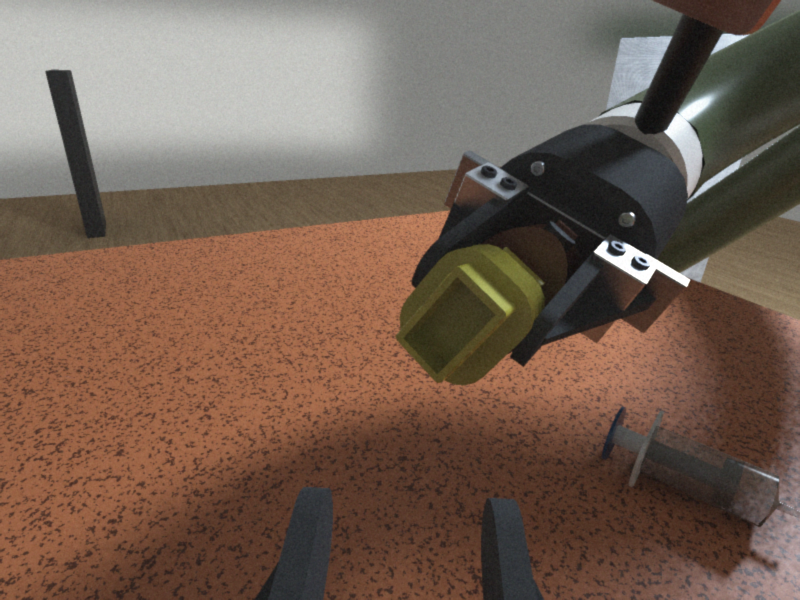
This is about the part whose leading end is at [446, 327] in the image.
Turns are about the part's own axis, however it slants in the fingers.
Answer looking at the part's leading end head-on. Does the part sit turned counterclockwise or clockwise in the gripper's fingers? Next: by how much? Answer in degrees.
10° clockwise
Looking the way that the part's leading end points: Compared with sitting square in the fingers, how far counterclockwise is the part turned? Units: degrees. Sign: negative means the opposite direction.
10
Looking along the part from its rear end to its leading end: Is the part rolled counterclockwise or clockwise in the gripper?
counterclockwise
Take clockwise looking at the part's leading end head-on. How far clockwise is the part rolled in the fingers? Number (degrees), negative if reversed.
10
